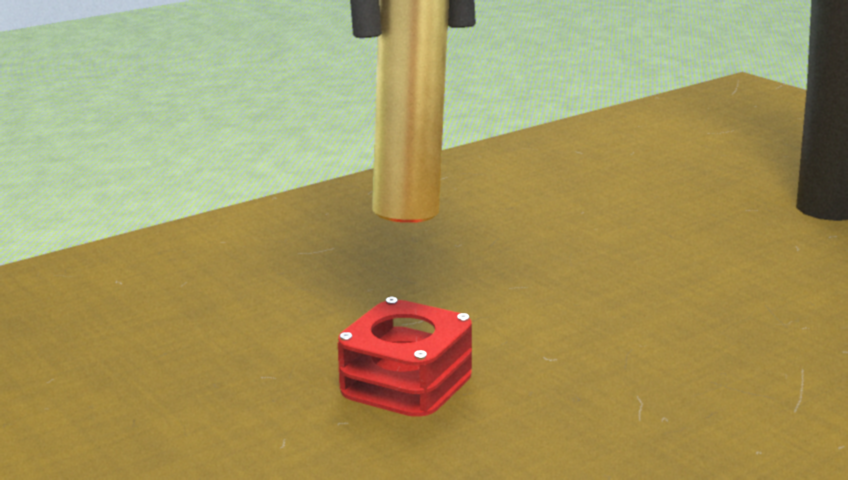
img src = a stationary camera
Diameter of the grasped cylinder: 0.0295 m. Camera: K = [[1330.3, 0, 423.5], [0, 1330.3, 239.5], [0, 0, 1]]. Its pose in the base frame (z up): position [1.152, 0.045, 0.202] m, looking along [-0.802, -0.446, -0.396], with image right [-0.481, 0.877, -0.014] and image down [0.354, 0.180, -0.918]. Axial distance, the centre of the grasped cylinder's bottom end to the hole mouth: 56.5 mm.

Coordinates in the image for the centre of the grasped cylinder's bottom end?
(405, 214)
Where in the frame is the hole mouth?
(403, 328)
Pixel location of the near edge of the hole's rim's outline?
(403, 343)
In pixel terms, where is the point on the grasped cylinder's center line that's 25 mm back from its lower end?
(407, 159)
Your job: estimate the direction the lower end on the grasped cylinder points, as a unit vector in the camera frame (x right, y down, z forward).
[-0.04, 0.95, 0.30]
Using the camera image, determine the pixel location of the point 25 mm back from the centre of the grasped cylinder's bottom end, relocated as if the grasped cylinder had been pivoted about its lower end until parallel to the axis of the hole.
(404, 161)
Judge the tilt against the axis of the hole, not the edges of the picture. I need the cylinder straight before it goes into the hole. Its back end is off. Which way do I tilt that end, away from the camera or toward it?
Toward the camera.
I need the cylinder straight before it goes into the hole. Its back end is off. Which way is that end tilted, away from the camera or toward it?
Away from the camera.
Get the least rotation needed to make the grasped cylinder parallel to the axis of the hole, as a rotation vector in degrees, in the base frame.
[0, 7, 0]
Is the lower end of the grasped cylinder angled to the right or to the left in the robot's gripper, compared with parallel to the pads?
left
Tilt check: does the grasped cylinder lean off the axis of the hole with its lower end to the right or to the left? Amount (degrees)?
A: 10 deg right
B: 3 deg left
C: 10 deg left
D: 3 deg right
B
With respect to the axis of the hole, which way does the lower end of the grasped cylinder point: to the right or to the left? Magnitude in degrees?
3 deg left
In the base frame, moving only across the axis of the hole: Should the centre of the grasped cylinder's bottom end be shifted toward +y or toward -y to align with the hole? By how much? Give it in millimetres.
2.1 mm -y
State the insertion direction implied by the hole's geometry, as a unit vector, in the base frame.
[0.00, 0.00, -1.00]
